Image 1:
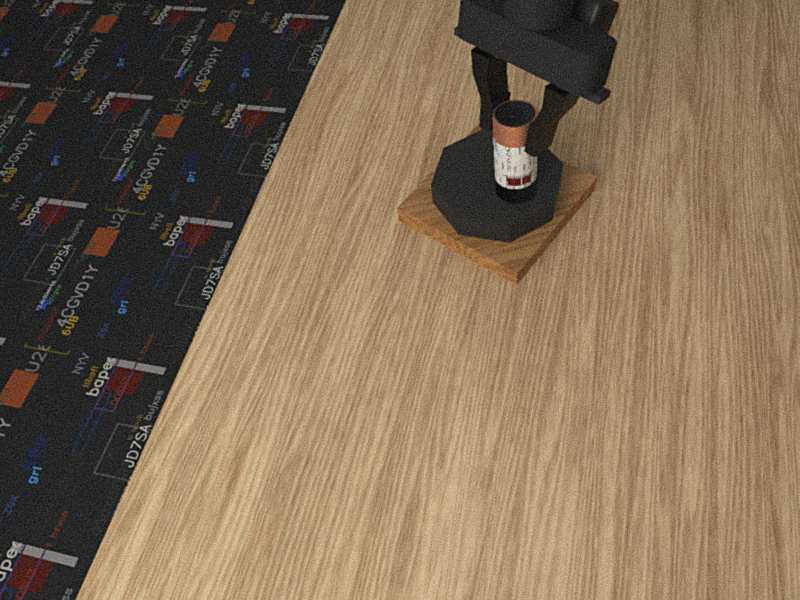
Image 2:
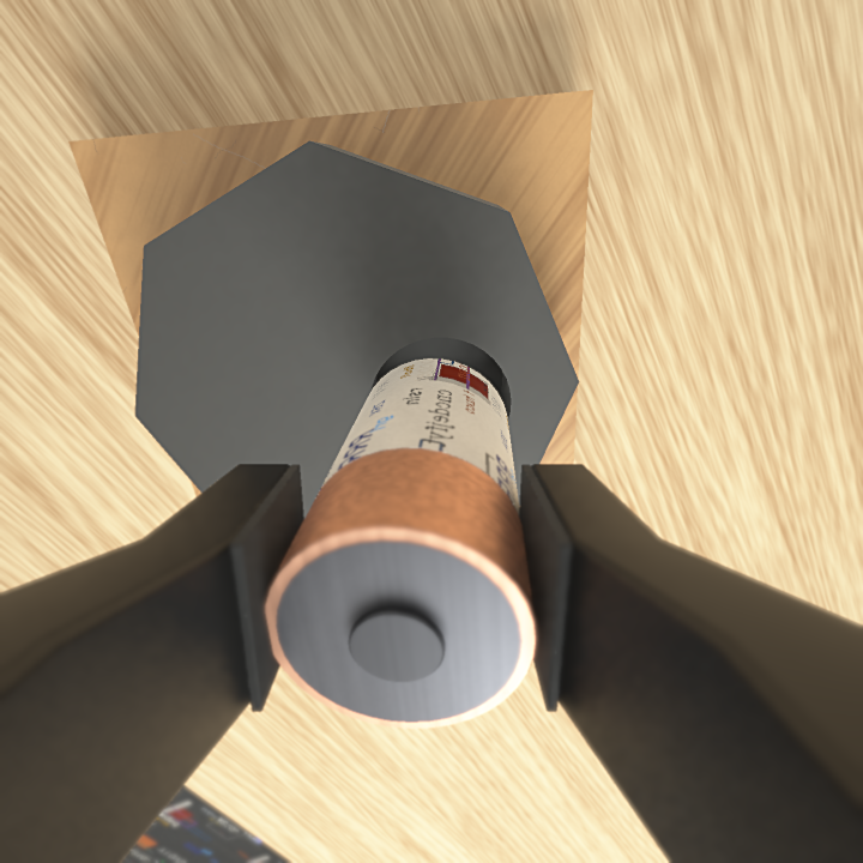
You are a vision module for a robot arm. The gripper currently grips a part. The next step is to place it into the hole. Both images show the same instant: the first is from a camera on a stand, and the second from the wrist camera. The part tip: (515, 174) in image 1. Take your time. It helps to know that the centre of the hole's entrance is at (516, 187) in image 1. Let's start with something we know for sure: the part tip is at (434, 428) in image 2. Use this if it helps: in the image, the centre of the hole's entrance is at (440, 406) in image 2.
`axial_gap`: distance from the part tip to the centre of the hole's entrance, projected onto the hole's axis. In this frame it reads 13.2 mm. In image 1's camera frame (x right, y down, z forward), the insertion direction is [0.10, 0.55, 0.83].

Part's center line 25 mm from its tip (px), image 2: (424, 486)
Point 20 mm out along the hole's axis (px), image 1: (517, 170)
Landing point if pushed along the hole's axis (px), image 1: (515, 186)
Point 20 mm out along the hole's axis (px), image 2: (441, 444)
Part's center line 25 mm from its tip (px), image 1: (515, 150)
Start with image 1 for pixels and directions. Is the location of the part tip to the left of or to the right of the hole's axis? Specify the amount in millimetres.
1 mm left
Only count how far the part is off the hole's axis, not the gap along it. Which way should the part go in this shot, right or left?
It should go right.
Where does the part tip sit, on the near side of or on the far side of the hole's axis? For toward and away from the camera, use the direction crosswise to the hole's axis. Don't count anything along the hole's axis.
Far side
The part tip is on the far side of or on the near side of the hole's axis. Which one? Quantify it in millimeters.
1 mm to the far side
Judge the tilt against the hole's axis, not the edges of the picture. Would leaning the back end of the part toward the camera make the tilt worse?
No
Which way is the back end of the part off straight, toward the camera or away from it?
Away from the camera, by 4°.
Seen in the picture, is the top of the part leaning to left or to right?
left
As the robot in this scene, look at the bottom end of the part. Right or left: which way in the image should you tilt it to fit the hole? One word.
left
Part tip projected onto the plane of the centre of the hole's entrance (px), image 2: (434, 404)
